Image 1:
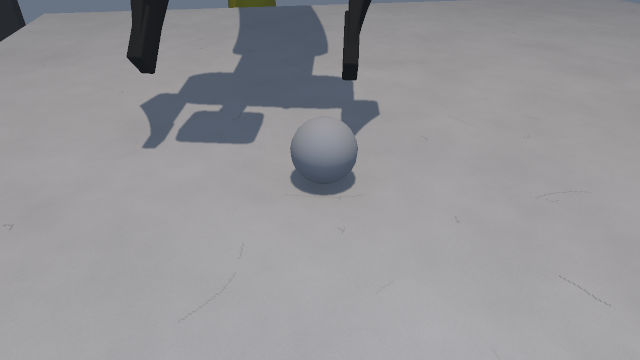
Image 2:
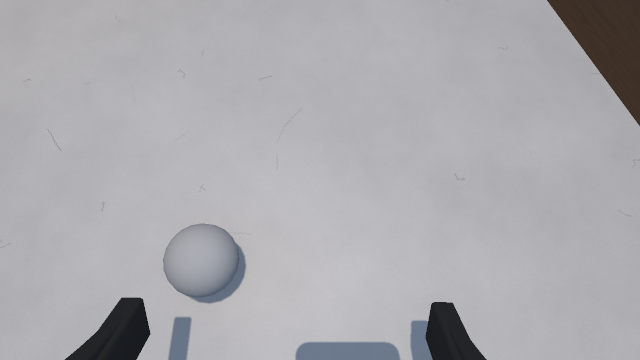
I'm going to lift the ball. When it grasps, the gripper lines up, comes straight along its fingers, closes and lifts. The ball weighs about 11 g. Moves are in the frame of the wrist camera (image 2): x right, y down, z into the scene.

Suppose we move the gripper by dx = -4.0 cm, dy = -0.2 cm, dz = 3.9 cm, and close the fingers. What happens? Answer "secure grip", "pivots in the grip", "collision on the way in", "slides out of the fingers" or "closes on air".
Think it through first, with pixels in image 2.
Open fingertips: (100, 281) and (316, 284)
Their height above the table: 1.2 cm
Way in: clear.
The fingers overlap it by 1.3 cm from their tips.
Width at the pads: 3.0 cm
Once gripped, the pads press on it about 20° from head-on.
Weight: about 11 g
Center of mass: (202, 259)
The pads can hold that.
Answer: secure grip

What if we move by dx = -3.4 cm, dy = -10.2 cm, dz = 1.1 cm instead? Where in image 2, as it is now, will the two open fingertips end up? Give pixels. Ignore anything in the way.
(72, 42) and (331, 48)

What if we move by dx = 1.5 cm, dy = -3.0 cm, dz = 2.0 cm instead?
(207, 225) and (449, 229)

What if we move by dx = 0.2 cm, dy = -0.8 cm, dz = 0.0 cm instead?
(153, 294) and (434, 298)

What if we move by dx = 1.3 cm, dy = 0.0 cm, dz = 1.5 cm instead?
(198, 302) and (450, 306)

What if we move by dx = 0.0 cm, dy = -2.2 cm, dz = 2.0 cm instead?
(169, 245) and (412, 249)
